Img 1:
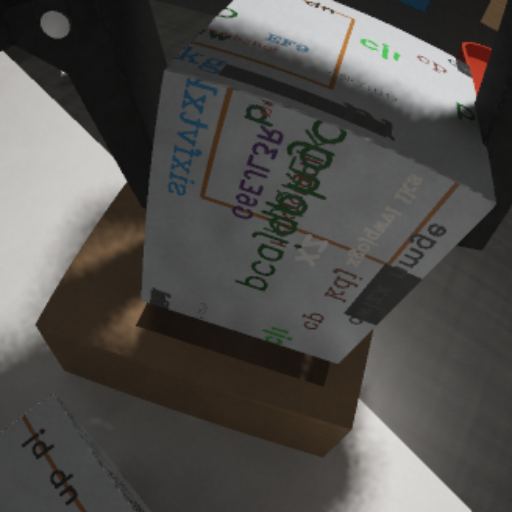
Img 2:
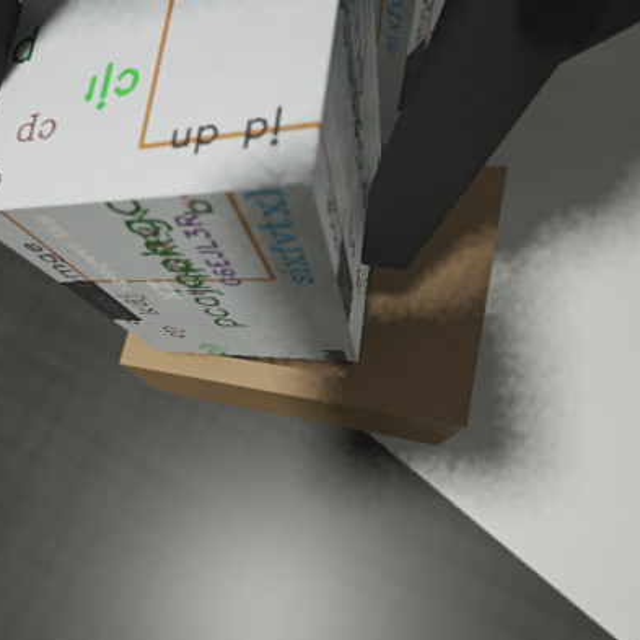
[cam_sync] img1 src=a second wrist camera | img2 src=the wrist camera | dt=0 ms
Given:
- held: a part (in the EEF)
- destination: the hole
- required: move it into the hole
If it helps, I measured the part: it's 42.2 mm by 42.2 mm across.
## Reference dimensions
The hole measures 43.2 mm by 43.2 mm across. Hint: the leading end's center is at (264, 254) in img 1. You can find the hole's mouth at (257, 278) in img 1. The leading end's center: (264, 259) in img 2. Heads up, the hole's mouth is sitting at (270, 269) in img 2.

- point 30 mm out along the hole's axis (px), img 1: (277, 185)
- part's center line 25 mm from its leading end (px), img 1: (299, 176)
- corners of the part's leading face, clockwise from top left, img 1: (204, 166), (359, 222), (337, 364), (141, 301)
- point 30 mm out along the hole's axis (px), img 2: (250, 181)
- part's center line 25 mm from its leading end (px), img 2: (225, 182)
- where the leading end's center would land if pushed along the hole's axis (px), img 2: (268, 276)
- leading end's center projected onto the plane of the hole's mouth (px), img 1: (260, 273)
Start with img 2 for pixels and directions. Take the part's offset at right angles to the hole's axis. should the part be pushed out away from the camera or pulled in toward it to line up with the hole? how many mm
pushed out away from the camera, 1 mm
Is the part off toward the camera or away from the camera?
toward the camera
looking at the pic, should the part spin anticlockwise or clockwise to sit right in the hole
clockwise
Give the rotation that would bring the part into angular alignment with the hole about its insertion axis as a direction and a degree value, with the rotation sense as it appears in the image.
clockwise 4 deg
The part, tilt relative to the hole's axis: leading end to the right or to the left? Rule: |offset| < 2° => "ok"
right
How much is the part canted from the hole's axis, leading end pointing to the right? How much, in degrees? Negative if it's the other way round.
+7
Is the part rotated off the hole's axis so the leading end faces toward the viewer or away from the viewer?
toward
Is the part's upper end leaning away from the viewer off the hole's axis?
yes
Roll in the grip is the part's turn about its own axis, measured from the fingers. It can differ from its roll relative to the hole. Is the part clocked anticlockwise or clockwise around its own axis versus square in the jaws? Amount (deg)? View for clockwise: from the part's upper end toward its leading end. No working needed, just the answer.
0°
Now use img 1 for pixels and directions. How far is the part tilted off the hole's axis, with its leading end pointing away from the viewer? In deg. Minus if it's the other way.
0
